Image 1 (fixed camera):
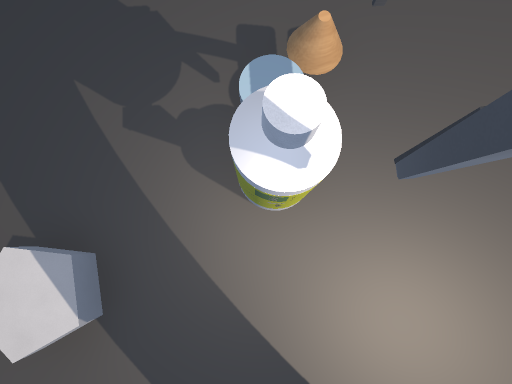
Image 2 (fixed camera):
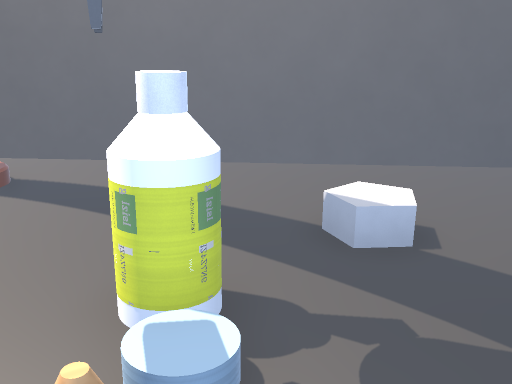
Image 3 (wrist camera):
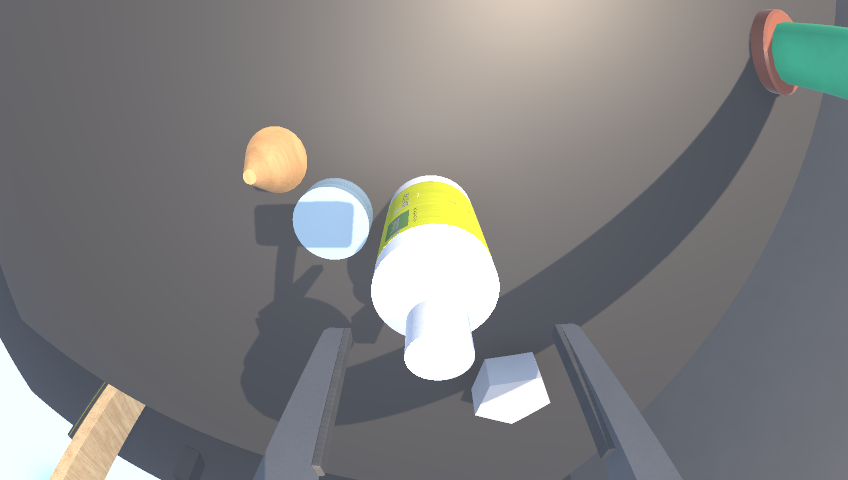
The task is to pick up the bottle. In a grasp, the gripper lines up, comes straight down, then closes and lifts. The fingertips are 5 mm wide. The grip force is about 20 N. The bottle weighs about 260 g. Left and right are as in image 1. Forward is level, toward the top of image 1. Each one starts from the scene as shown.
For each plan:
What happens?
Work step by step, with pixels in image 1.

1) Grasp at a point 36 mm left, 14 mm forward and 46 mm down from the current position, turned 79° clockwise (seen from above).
Open fingertips: [225, 112] and [336, 84]
Their height above the table: 119 mm
Way in: clear.
The fingers overlap it by 26 mm from their tips.
They meet a corner or a slope.
That's too steep for friction to hold.
Answer: It slips out as the fingers close.

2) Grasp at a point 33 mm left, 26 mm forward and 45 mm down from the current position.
Open fingertips: [281, 24] and [291, 132]
Their height above the table: 120 mm
Way in: a finger hits the bottle at [302, 113].
Answer: A finger hits the bottle on the way in.

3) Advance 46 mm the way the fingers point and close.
Open fingertips: [344, 70] and [358, 182]
Their height above the table: 119 mm
Way in: clear.
Between the pads: nothing. They close 13 mm to the side of it.
Answer: The fingers miss it, and close on air.

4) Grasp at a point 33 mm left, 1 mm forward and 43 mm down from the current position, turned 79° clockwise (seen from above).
Open fingertips: [229, 135] and [344, 106]
Their height above the table: 122 mm
Way in: clear.
The fingers overlap it by 22 mm from their tips.
Width at the pads: 27 mm
Once gripped, the pads press on it head-on.
Weight: about 260 g
Center of mass: [279, 156], 1 mm horizontally from the middle of where it's gripped
The pads can hold that.
Answer: It's held firmly, and lifts cleanly.

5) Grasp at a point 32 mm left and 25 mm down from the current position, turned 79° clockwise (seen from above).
Open fingertips: [229, 124] and [358, 92]
Their height above the table: 140 mm
Way in: clear.
The fingers overlap it by 4 mm from their tips.
Width at the pads: 27 mm
Once gripped, the pads press on it head-on.
Weight: about 260 g
Center of mass: [279, 156], 0 mm horizontally from the middle of where it's gripped
The pads can hold that.
Answer: It's held firmly, and lifts cleanly.

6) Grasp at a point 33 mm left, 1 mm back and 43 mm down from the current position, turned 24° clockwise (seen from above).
Open fingertips: [266, 179] and [306, 71]
Their height above the table: 122 mm
Way in: clear.
The fingers overlap it by 22 mm from their tips.
Width at the pads: 27 mm
Once gripped, the pads press on it head-on.
Weight: about 260 g
Center of mass: [279, 156], 1 mm horizontally from the middle of where it's gripped
The pads can hold that.
Answer: It's held firmly, and lifts cleanly.
